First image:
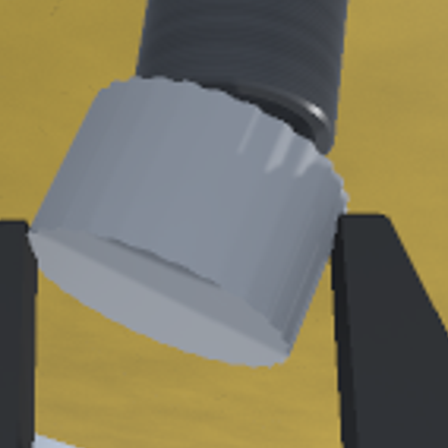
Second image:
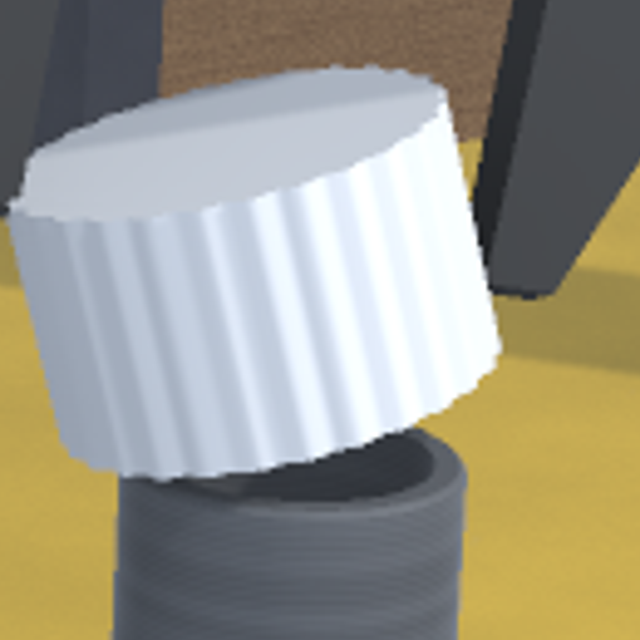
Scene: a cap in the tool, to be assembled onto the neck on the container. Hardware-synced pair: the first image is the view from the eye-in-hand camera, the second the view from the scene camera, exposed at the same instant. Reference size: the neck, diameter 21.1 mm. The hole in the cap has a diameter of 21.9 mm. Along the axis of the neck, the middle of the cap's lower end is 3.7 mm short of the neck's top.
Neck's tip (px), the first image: (230,135)
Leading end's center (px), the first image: (217,162)
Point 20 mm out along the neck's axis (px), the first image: (206,322)
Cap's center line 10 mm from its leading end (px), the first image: (178,248)
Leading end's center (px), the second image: (279,388)
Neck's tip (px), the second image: (293,454)
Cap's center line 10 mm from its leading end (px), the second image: (243,234)
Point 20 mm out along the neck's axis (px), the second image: (309,134)
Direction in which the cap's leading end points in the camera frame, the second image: [0.23, 0.95, 0.20]
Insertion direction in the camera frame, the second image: [-0.04, 0.98, 0.19]
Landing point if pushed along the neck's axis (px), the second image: (276,447)
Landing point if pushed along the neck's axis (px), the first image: (222,128)
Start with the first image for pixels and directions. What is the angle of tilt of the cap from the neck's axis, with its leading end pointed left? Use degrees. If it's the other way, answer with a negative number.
-15
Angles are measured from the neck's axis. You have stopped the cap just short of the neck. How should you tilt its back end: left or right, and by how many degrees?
Right, 15°
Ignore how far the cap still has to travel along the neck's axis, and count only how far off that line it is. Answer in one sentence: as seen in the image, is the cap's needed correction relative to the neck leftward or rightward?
Its needed correction is rightward.
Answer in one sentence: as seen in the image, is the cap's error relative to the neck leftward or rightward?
Its error is leftward.
